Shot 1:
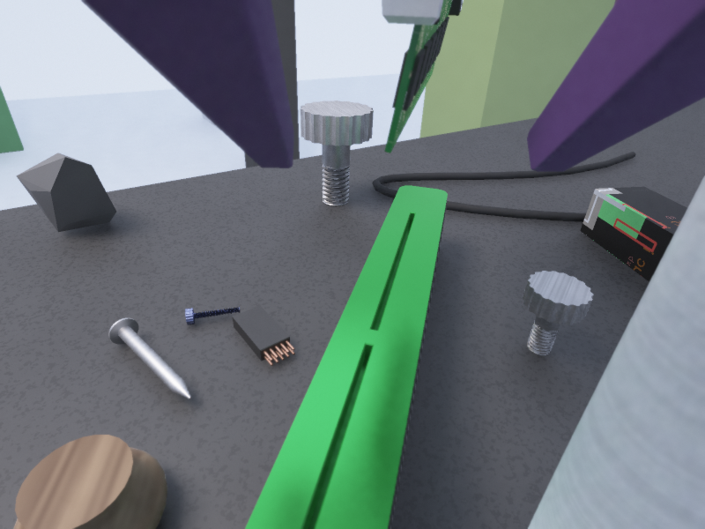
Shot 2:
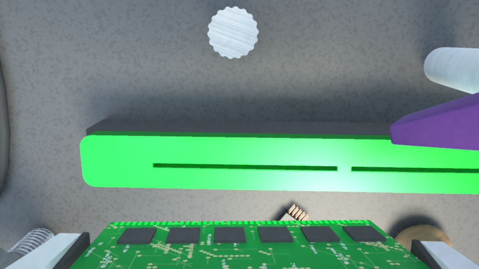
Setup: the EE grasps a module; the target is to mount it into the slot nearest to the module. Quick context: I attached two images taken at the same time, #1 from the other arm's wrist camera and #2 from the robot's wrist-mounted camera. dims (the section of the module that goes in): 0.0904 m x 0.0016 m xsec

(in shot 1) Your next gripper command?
Tilt the module's tail end 9 degrees left and 6 degrees farther from the camera, pivoting on its leading end. Then push it straight in.

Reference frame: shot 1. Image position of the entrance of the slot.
[397, 258]

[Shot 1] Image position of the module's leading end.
[414, 103]

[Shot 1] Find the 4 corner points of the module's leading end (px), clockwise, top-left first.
[427, 74], [431, 75], [392, 150], [386, 148]

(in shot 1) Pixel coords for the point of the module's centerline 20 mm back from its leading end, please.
[431, 37]

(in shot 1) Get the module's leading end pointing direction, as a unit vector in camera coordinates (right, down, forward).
[-0.17, 0.78, 0.61]

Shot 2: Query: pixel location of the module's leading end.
[242, 223]

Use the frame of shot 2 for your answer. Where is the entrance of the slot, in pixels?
[244, 167]

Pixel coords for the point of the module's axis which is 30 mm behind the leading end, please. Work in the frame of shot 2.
[248, 255]

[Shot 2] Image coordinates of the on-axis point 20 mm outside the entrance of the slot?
[243, 181]

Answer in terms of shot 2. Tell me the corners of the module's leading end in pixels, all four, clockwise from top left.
[117, 221], [363, 219], [363, 224], [117, 226]

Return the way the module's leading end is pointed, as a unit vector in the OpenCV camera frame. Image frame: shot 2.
[-0.05, -0.08, 1.00]

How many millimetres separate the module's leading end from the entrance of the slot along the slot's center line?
60.7 mm

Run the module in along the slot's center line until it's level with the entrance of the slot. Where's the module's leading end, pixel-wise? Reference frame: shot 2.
[245, 167]

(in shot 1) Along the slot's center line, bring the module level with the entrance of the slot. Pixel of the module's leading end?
[397, 258]

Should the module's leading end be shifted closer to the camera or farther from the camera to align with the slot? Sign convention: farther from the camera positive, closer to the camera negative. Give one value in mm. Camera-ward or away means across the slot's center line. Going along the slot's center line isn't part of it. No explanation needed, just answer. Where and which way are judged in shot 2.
0.0
